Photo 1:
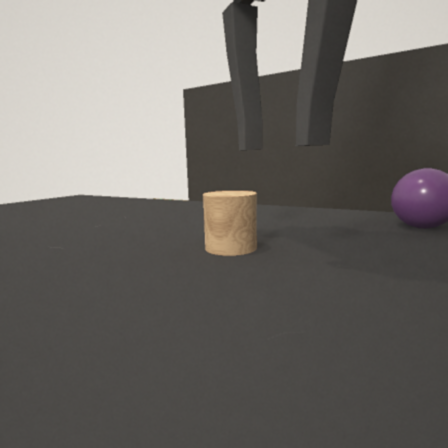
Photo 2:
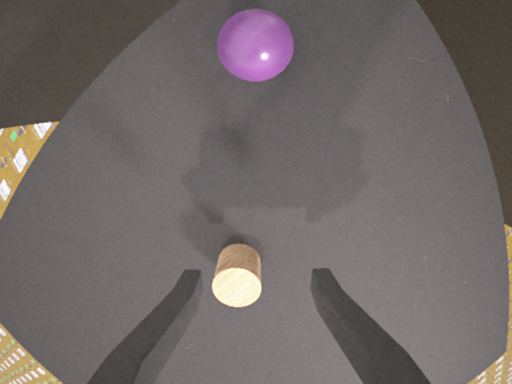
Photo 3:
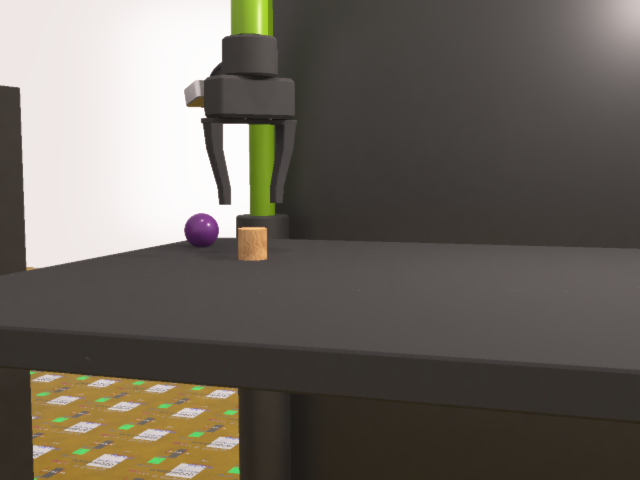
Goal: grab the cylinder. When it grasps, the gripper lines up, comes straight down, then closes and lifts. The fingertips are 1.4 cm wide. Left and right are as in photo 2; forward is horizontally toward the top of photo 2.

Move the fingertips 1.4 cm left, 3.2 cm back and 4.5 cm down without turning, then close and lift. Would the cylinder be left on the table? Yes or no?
No

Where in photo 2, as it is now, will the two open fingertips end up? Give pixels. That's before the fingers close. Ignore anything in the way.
(198, 279) and (277, 280)

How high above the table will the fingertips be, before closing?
1.8 cm
